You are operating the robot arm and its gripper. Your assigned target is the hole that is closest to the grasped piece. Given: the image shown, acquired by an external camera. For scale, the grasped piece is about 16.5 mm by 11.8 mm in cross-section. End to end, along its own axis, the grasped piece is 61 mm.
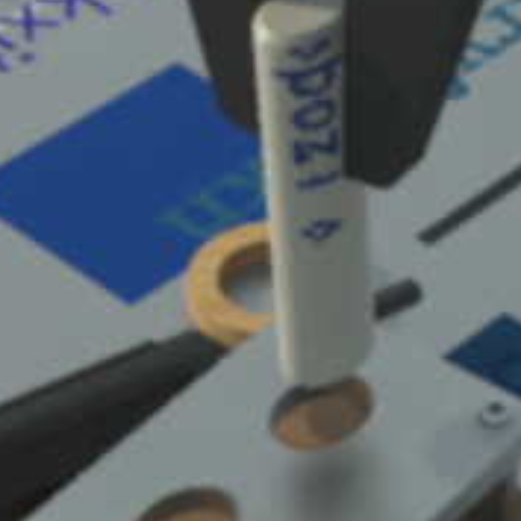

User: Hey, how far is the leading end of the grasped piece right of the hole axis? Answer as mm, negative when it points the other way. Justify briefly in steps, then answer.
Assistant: Leading end at (328, 355), hole at (321, 410)
Gap along the axis ≈ 11.5 mm
Pushed straight in, it lands at (329, 414)
Its miss has a component of 7.9 px right
Scale that way ≈ 6.91 px/mm
Offset = 7.9 / 6.91 = 1.1 mm
So: 1.1
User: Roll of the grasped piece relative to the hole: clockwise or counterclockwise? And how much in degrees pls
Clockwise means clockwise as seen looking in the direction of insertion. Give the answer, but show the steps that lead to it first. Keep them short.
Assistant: Across its leading end, its midline runs from (301, 344) to (356, 367)
Matched to the hole, that would run from (303, 343) to (354, 368)
So it's rolled about 4° counterclockwise
So: Counterclockwise, 4°
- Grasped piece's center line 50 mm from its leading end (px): (309, 73)
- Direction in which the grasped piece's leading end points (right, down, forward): [0.00, 0.79, 0.61]
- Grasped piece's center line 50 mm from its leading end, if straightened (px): (324, 76)
